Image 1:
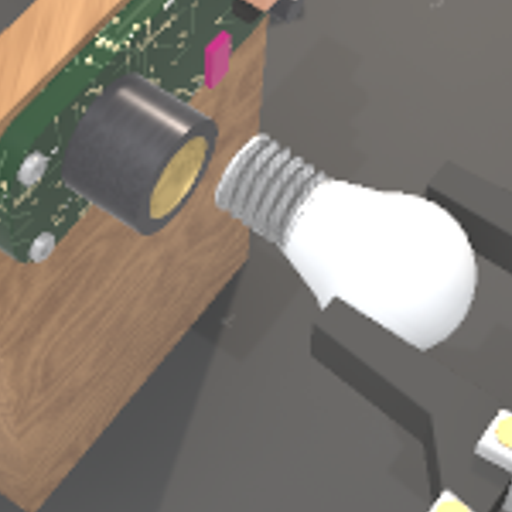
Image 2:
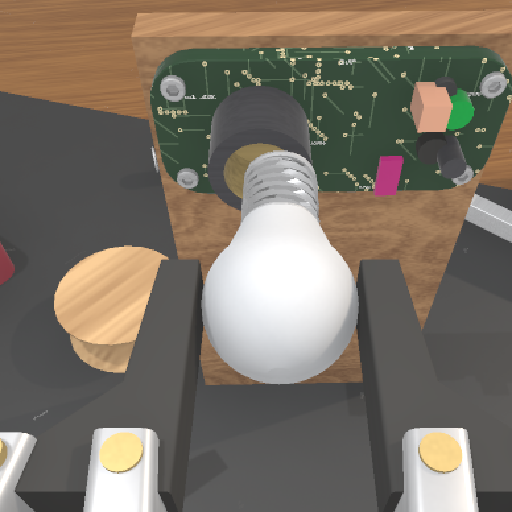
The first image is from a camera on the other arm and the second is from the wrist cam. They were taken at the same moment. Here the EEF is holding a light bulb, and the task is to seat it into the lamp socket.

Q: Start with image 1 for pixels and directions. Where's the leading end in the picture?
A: (239, 169)

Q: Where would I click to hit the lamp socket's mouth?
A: (178, 177)

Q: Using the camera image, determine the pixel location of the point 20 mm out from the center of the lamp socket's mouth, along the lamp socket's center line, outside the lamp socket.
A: (280, 242)

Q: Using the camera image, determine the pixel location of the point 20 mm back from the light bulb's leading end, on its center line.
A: (344, 239)

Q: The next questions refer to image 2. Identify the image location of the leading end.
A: (280, 179)

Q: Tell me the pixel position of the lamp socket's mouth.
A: (260, 174)

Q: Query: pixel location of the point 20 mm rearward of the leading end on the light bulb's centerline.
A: (280, 260)

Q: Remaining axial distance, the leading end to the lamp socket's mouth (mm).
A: 9.1 mm

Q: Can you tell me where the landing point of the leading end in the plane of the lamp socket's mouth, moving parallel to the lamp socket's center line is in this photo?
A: (279, 149)

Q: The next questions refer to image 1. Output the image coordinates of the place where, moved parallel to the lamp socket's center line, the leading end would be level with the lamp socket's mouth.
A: (192, 140)

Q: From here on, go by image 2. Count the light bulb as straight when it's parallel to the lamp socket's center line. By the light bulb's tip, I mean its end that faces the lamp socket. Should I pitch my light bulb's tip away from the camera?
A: Yes.

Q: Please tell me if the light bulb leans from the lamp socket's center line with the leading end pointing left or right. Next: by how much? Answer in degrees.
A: 1.8° right

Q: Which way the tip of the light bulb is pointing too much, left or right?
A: It points too much to the right.

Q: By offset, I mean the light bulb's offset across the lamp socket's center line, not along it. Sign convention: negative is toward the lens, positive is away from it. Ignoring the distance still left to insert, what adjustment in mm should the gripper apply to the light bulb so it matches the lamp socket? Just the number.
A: 6.1

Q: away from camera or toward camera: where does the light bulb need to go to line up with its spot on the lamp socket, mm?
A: away from camera, 6.1 mm
